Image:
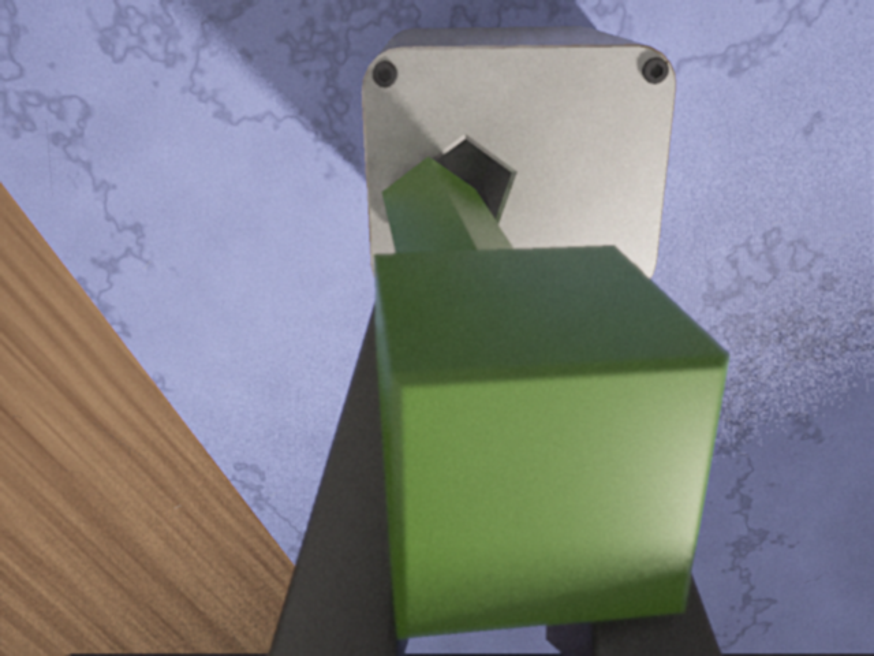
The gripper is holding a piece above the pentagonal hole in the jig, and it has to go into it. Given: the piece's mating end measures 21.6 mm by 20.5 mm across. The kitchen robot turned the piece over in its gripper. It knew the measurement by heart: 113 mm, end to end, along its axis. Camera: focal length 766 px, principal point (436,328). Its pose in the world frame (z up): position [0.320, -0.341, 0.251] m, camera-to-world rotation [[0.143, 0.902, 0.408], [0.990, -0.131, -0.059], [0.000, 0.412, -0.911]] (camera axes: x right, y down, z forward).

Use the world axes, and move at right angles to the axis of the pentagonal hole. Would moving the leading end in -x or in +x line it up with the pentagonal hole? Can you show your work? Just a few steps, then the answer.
Move right ≈ 8.6 mm, along [0.14, 0.99, 0.00]
Move down in the image ≈ -3.0 mm, along [0.99, -0.14, 0.00]
x: 8.6 × 0.14 + -3.0 × 0.99 = -1.8 mm
Answer: -x

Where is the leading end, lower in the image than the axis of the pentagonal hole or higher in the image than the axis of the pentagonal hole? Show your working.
Leading end at (428,205), pentagonal hole at (465,189)
Gap along the axis ≈ 3.1 mm
Pushed straight in, it lands at (428,201)
Its miss has a component of 12.6 px down in the image
Scale that way ≈ 4.18 px/mm
Offset = 12.6 / 4.18 = 3.0 mm
Answer: lower

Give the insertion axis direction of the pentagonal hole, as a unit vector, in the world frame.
[0.00, 0.00, -1.00]

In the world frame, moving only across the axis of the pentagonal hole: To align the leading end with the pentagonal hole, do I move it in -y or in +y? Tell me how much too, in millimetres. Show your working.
Move right ≈ 8.6 mm, along [0.14, 0.99, 0.00]
Move down in the image ≈ -3.0 mm, along [0.99, -0.14, 0.00]
y: 8.6 × 0.99 + -3.0 × -0.14 = 8.9 mm
Answer: +y, 8.9 mm

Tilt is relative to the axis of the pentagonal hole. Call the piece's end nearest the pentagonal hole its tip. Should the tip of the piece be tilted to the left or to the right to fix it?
The tip should be tilted to the right.

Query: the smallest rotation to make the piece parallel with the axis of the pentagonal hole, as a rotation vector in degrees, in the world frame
[7, -1, 0]
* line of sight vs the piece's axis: 17°
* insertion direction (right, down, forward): [0.00, -0.41, 0.91]
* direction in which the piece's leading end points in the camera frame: [-0.12, -0.41, 0.90]
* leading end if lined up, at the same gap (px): (465,192)
